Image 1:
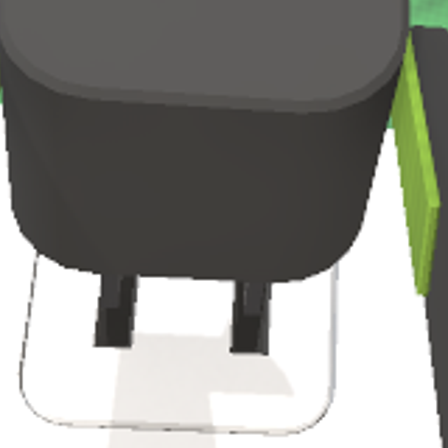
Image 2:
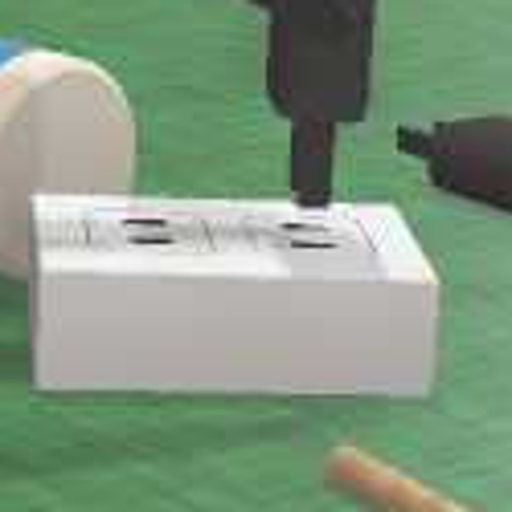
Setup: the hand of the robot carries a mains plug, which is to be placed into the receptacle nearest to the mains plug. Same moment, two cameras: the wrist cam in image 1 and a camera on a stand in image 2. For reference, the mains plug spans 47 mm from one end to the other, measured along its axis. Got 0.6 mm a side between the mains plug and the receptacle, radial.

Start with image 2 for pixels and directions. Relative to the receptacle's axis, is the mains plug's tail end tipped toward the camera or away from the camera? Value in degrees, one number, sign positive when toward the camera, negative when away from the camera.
0
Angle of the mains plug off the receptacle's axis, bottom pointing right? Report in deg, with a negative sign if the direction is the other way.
0
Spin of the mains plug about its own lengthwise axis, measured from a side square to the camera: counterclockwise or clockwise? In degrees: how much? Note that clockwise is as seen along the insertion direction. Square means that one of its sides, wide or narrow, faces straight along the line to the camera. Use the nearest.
Counterclockwise, 9°
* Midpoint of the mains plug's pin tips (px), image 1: (183, 280)
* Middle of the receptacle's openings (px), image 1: (184, 308)
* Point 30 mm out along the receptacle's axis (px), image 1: (195, 154)
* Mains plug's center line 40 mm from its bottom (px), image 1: (202, 44)
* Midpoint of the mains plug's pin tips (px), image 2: (308, 199)
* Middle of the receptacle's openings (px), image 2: (309, 236)
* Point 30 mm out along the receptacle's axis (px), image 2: (319, 84)
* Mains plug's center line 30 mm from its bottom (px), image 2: (319, 46)
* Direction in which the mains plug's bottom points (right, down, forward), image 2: [-0.09, 0.94, 0.34]
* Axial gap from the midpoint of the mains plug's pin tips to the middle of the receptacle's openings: 7.3 mm
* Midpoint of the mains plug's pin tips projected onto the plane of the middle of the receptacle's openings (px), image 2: (306, 235)
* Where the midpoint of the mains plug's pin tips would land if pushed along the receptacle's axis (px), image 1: (181, 313)
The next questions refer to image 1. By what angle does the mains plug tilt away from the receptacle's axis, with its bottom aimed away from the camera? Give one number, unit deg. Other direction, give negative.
0
